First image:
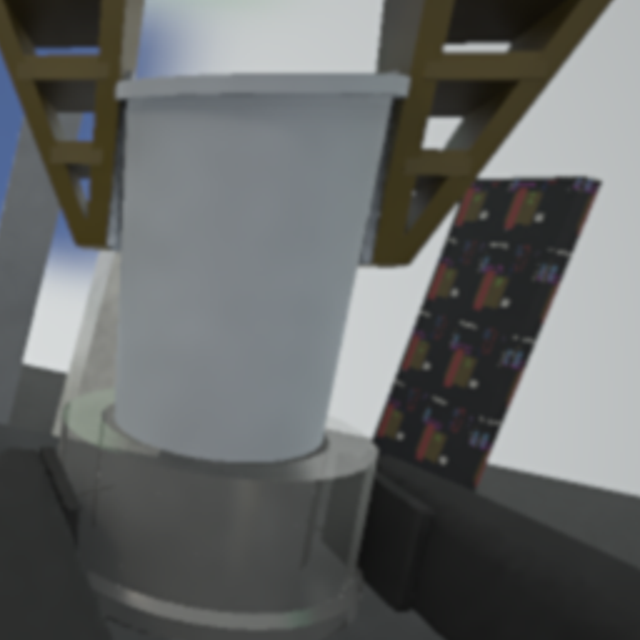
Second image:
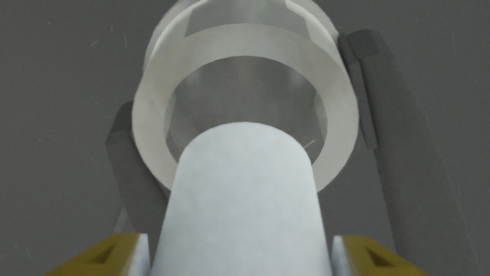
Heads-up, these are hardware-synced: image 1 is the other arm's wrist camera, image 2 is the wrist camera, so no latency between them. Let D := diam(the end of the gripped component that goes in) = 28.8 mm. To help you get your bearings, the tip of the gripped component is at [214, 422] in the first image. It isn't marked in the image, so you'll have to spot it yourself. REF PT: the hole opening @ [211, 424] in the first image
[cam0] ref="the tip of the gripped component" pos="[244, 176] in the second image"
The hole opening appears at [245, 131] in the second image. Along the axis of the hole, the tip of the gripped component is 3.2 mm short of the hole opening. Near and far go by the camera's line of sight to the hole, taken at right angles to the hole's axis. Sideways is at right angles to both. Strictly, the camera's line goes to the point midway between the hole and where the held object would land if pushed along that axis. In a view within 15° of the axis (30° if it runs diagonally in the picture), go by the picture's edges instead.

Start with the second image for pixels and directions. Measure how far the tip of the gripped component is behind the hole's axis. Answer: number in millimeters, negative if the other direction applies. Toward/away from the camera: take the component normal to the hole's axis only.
9.6
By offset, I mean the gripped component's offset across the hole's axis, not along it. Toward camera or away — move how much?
9.6 mm toward the camera.
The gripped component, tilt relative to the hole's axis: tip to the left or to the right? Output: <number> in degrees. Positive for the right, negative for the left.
1
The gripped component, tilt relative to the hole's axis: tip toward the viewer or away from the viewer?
toward
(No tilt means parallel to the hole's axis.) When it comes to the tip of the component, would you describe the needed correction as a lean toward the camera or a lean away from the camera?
Away
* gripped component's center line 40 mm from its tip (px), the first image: [248, 131]
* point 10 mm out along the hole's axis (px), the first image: [219, 363]
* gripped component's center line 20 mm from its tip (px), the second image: [242, 251]
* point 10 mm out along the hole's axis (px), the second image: [245, 160]
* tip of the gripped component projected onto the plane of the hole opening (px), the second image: [244, 167]
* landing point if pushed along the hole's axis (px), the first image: [211, 443]
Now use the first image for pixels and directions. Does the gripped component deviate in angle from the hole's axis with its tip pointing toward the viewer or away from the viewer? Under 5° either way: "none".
none
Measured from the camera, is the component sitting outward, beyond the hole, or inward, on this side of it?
Inward
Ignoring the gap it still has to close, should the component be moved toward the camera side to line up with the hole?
No
